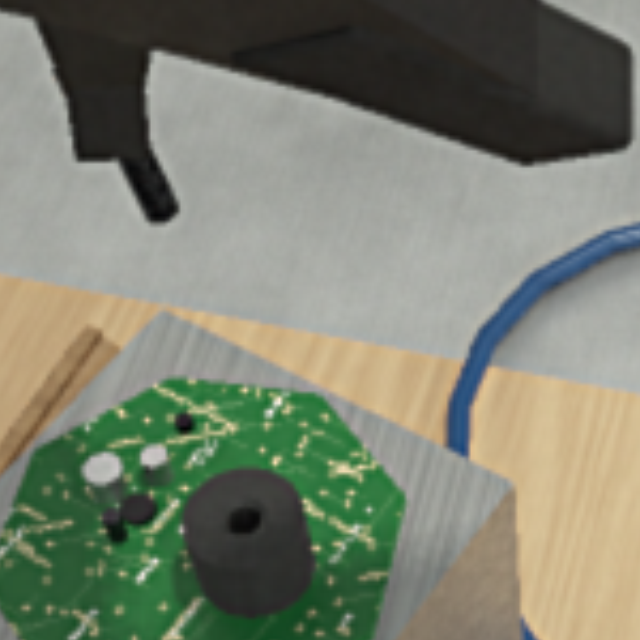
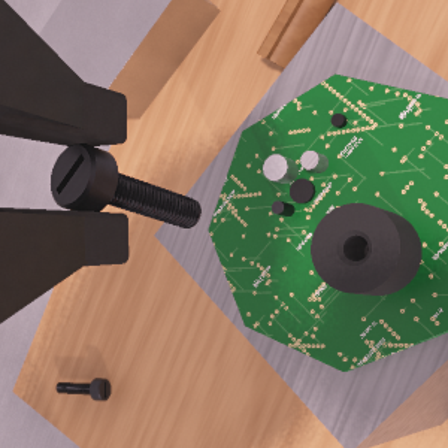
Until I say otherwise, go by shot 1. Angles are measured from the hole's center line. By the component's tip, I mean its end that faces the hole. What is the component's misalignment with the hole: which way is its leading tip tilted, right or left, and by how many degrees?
Right, 8.5 degrees

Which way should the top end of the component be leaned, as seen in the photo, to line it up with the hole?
Right

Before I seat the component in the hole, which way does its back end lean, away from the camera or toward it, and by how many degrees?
Away from the camera, by 7.7 degrees.

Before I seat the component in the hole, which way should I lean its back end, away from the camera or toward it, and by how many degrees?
Toward the camera, by 7.7 degrees.

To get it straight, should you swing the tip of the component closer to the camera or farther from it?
farther

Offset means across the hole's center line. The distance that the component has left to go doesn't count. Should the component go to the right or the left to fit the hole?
It should go to the left.
